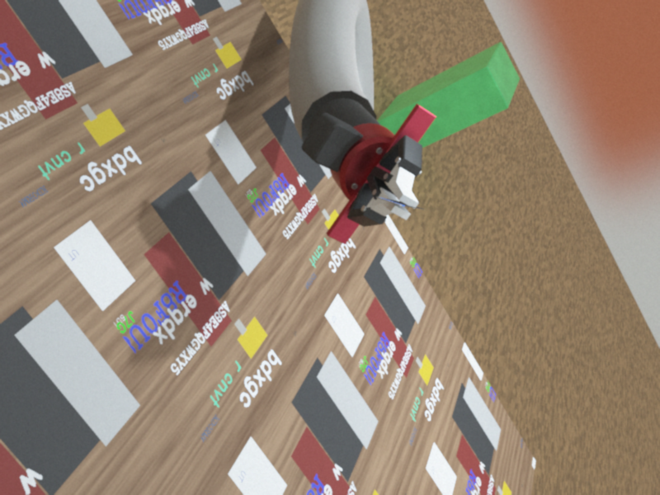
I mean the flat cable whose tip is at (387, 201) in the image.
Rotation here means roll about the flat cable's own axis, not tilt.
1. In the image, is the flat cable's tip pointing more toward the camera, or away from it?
toward
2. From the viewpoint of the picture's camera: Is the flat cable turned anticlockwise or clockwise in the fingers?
anticlockwise
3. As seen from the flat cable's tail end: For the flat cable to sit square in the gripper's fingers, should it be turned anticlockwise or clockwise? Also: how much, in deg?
anticlockwise, 19°
